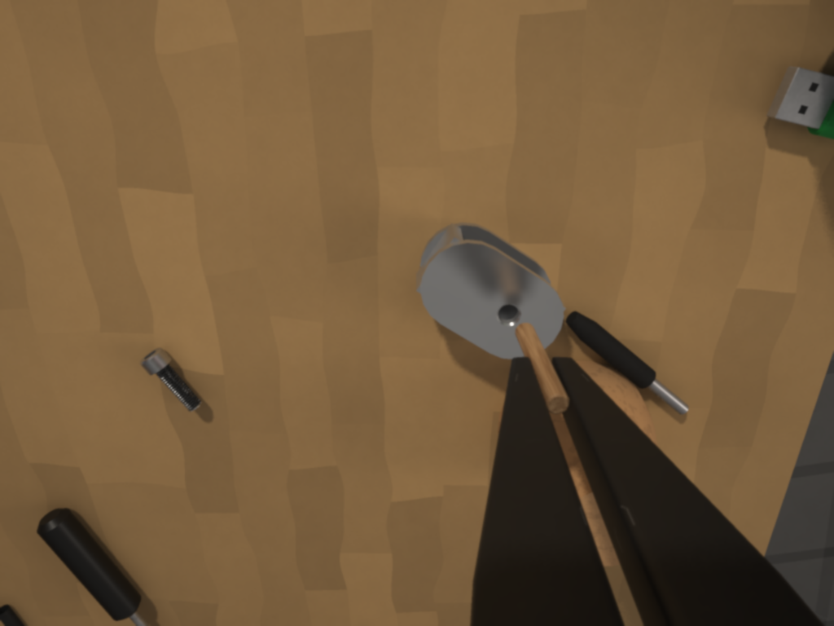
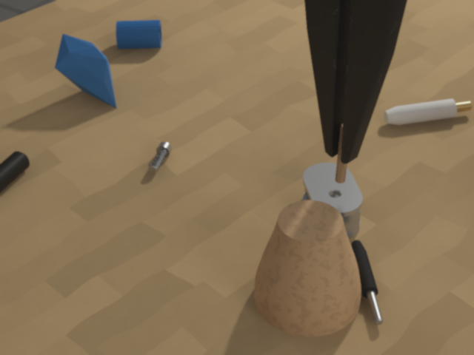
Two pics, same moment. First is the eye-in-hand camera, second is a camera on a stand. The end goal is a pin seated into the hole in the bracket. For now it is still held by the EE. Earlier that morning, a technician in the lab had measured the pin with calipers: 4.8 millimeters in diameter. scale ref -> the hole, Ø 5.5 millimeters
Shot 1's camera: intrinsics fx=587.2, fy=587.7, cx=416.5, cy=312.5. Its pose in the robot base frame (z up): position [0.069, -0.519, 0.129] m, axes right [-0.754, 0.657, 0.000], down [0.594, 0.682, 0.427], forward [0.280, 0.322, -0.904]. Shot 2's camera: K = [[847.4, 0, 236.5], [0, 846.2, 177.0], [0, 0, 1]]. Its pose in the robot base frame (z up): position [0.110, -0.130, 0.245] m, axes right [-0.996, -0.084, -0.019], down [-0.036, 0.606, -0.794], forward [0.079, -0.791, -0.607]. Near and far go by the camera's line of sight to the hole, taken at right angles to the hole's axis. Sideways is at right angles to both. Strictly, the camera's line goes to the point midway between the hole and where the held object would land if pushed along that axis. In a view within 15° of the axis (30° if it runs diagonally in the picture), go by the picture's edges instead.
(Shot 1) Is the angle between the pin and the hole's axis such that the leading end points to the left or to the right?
left

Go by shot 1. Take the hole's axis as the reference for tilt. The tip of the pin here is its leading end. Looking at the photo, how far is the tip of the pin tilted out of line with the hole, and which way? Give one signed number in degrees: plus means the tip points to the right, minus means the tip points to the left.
-2°

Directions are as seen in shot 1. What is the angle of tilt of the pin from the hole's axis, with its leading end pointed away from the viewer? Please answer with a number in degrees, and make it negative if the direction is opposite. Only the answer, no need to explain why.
-1

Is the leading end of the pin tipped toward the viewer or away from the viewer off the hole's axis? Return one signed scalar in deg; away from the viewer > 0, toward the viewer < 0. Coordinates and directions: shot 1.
-1
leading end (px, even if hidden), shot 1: (524, 330)
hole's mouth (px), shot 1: (508, 314)
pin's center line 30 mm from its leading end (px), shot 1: (555, 398)
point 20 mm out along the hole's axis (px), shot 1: (520, 351)
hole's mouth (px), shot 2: (334, 193)
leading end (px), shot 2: (340, 180)
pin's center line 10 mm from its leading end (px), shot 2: (341, 164)
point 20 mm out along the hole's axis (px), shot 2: (337, 160)
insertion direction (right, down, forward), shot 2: [0.02, 0.79, 0.61]
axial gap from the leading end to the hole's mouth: 9 mm
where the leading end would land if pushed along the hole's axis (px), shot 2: (339, 195)
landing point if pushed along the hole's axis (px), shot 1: (518, 314)
